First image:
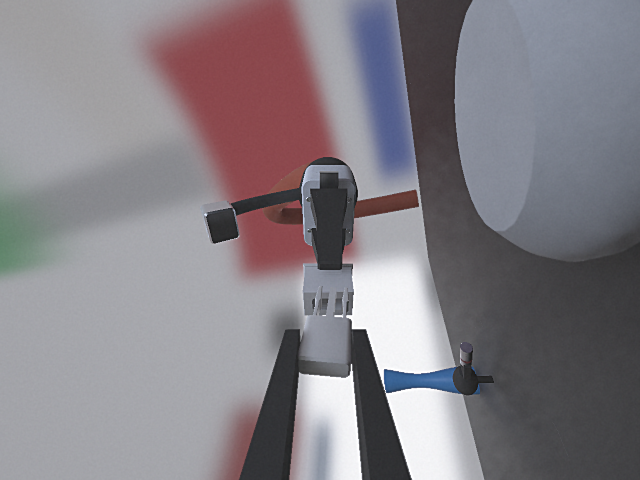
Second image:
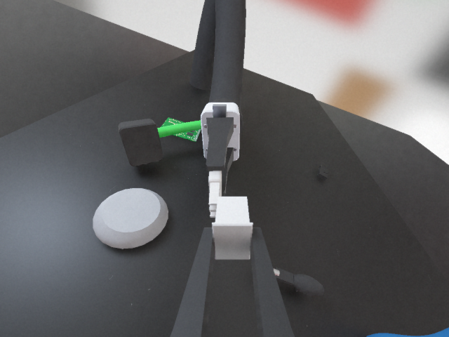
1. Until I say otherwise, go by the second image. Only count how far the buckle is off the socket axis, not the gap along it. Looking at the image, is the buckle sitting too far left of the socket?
Yes
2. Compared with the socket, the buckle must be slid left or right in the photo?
Right
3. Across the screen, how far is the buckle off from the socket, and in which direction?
13 mm to the left
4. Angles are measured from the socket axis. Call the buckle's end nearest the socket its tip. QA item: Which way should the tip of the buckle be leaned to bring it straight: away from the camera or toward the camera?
The tip should be leaned 5.9° toward the camera.
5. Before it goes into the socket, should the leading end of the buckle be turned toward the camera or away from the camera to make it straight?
toward
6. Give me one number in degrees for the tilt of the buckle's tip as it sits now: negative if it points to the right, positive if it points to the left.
-3.4°
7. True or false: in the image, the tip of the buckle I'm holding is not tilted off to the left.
True
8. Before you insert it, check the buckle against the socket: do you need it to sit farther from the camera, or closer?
Closer
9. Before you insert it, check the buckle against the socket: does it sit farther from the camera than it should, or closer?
Farther
